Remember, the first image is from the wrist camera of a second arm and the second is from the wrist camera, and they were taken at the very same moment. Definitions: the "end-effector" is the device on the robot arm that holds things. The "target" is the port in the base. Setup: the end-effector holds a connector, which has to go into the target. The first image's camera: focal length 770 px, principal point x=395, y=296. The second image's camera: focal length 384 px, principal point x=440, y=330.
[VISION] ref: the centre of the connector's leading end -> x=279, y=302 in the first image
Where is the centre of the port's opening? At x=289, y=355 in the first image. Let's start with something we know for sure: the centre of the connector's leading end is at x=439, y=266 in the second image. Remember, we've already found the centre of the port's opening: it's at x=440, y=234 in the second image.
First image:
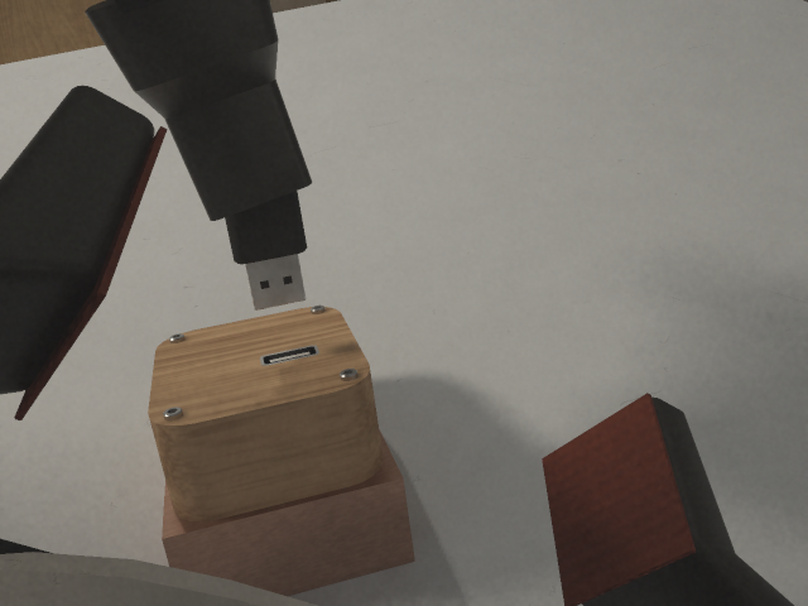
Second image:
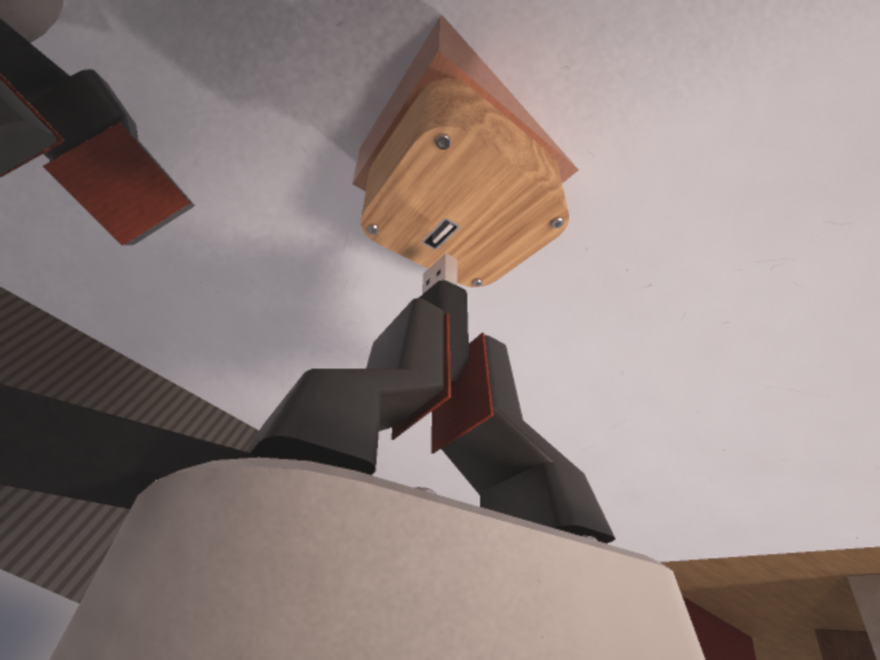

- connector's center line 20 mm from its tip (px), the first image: x=263, y=219
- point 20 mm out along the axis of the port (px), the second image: x=439, y=282
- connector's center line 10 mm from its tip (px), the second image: x=439, y=292
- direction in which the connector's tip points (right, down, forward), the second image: [0.01, -0.85, 0.52]
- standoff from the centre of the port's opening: 13 mm
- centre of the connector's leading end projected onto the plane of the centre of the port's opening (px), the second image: x=440, y=234
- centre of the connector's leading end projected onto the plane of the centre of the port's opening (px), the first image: x=289, y=355
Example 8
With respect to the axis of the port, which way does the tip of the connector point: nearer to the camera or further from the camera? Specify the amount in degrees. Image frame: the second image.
0 degrees
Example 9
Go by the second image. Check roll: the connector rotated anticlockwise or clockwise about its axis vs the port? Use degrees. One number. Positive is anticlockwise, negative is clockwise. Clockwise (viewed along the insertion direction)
0
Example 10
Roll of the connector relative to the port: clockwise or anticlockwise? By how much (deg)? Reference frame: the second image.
0 degrees
